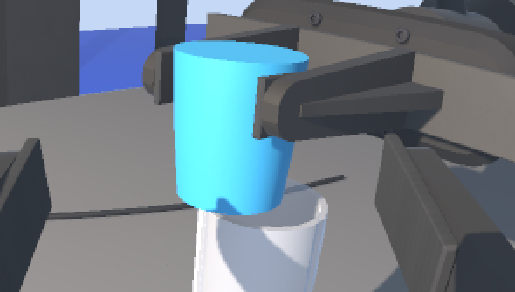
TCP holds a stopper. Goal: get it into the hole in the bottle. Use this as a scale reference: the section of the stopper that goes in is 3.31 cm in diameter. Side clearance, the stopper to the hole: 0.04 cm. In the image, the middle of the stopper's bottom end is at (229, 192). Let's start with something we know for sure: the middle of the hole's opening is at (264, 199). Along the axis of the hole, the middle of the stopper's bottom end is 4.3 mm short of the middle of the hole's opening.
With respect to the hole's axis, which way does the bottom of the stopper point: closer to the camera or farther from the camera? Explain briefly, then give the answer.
If it were straight, the stopper would be seen about 65° from end-on
It's seen about 67° from end-on
Its tail end leans 67 - 65 = 2° farther from the camera, so its bottom points closer to the camera
So: Closer

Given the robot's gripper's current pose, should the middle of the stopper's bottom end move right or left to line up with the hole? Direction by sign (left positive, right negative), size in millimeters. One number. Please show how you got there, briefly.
Bottom at (229, 192), hole at (264, 199)
Gap along the axis ≈ 4.3 mm
Pushed straight in, it lands at (228, 206)
Its miss has a component of 35.2 px left
Scale that way ≈ 3.48 px/mm
Offset = 35.2 / 3.48 = 10.1 mm
So: -10.1

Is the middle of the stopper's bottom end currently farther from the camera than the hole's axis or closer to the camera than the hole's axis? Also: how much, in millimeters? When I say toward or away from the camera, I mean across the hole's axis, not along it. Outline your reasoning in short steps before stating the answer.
Bottom at (229, 192), hole at (264, 199)
Gap along the axis ≈ 4.3 mm
Pushed straight in, it lands at (228, 206)
Its miss has a component of 11.1 px closer to the camera
Scale that way ≈ 1.51 px/mm
Offset = 11.1 / 1.51 = 7.4 mm
So: 7.4 mm closer
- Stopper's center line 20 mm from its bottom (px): (235, 123)
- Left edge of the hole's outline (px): (207, 192)
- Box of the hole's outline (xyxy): [207, 176, 321, 226]
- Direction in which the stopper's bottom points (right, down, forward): [-0.06, 0.92, 0.38]
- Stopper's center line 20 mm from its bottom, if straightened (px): (236, 124)
